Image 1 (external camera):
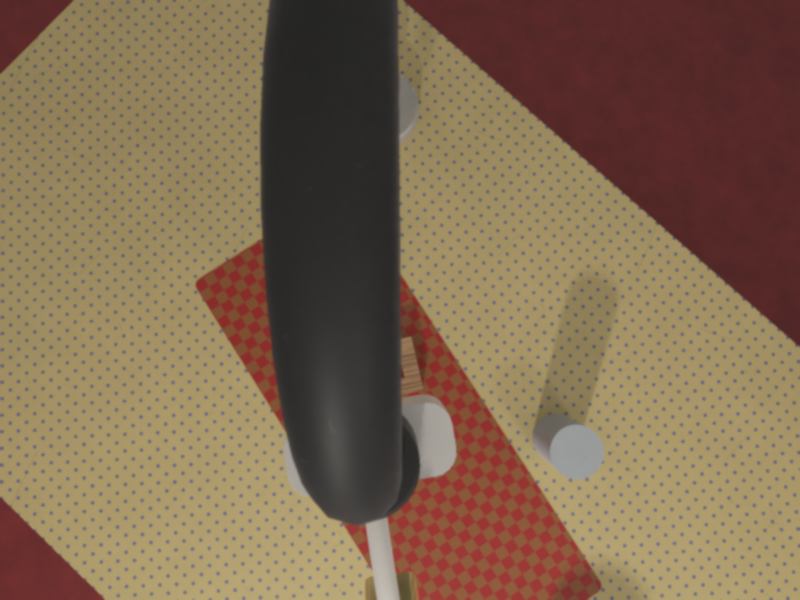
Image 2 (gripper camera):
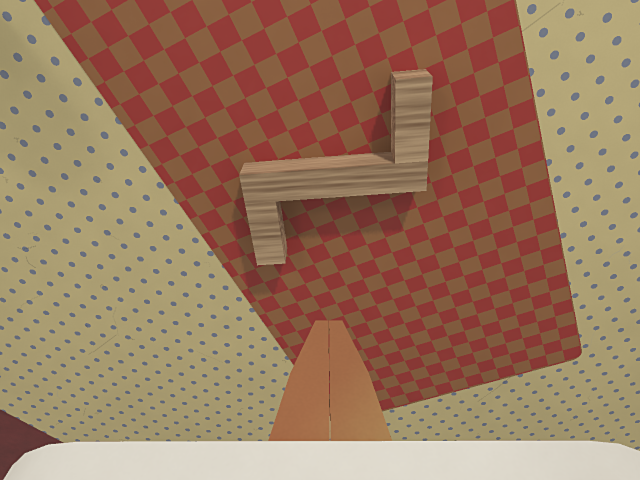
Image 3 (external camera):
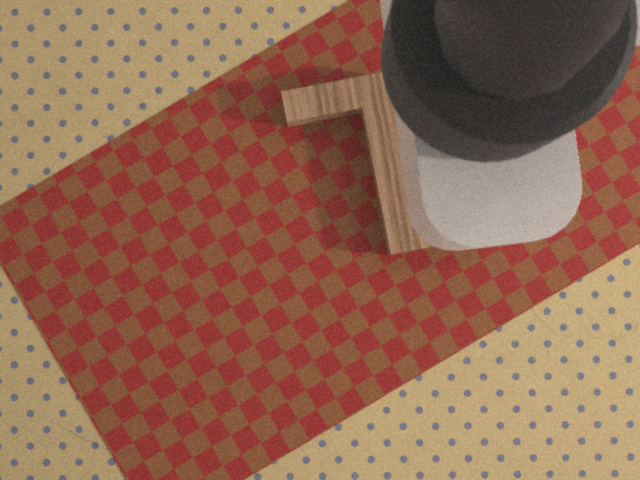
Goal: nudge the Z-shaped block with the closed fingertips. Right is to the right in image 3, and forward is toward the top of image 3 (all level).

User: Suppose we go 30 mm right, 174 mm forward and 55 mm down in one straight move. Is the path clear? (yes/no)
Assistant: yes
